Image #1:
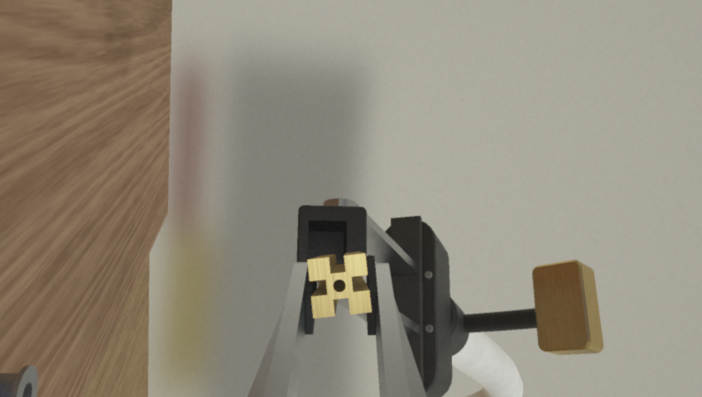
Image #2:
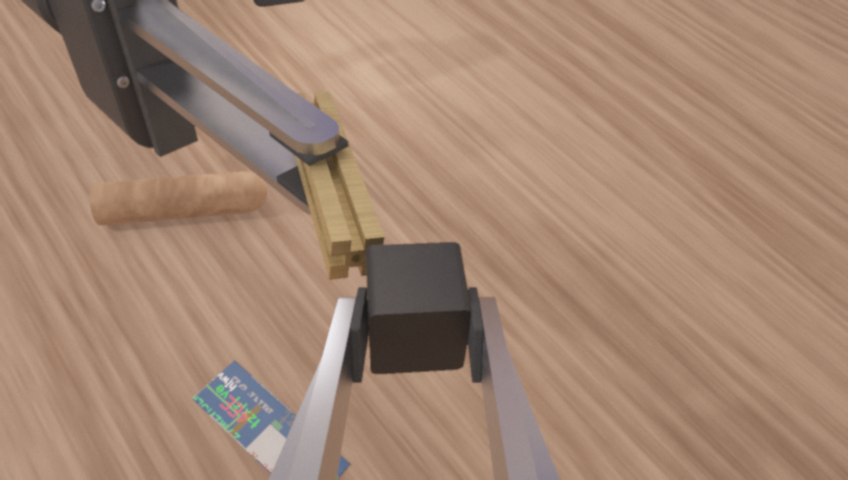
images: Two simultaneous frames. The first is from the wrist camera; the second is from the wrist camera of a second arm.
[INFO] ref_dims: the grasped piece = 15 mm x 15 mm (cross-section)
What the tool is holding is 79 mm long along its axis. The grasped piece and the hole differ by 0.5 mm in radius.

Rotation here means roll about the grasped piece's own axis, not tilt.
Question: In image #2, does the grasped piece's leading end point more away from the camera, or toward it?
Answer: Toward
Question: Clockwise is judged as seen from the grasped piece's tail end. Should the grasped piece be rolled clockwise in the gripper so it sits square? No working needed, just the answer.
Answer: Yes
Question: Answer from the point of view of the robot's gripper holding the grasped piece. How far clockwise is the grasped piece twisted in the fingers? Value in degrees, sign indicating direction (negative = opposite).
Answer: -7
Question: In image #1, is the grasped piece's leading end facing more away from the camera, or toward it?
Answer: Away
